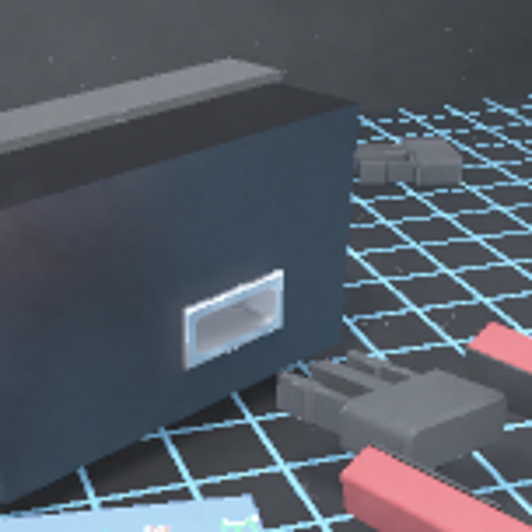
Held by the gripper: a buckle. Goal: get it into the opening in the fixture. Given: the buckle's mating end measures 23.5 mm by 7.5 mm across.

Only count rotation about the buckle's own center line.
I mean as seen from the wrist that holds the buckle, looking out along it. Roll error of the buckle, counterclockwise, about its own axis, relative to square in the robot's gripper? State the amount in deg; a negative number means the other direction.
-22

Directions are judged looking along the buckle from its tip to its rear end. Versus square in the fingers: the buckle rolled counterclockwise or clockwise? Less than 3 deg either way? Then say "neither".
counterclockwise
